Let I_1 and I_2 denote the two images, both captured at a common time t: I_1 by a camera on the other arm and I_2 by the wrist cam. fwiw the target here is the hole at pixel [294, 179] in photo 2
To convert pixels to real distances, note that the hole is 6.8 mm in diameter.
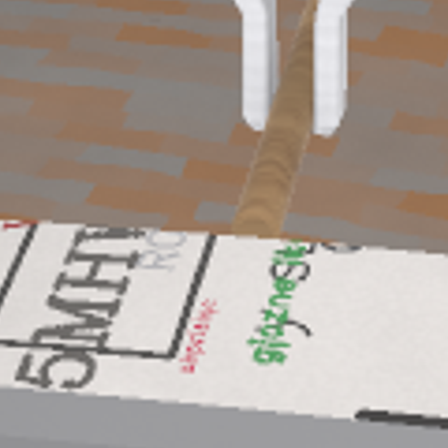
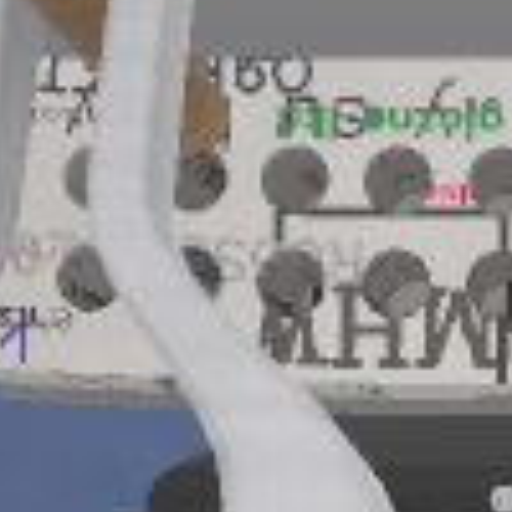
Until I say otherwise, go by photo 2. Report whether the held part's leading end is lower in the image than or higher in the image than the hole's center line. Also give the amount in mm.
0 mm
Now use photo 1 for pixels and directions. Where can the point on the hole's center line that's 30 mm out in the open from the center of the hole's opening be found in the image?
(293, 216)
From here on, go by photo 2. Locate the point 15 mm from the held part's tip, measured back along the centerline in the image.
(148, 66)
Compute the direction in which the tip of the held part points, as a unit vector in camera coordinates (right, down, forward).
[0.01, 0.34, 0.94]
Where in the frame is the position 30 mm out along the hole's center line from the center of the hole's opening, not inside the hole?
(234, 108)
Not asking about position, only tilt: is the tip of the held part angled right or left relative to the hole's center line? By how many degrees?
0.8 deg right
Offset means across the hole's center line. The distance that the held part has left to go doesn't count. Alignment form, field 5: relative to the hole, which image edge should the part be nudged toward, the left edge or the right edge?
Right edge
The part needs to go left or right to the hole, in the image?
Right
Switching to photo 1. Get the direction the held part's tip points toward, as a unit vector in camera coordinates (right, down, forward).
[-0.14, 0.74, -0.66]
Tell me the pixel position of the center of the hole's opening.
(248, 369)
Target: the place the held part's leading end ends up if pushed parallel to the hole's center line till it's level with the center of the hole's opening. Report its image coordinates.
(213, 366)
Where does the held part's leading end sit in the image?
(254, 233)
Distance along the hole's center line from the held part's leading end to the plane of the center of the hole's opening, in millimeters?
26 mm
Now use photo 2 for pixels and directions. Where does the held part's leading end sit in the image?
(194, 120)
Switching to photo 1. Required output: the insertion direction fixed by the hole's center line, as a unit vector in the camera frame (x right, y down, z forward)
[-0.16, 0.77, -0.62]
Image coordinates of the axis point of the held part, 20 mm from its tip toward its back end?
(280, 150)
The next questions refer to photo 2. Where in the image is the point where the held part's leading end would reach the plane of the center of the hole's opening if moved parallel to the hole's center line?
(252, 179)
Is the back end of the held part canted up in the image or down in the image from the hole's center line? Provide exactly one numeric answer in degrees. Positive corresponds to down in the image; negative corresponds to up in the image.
-2.5
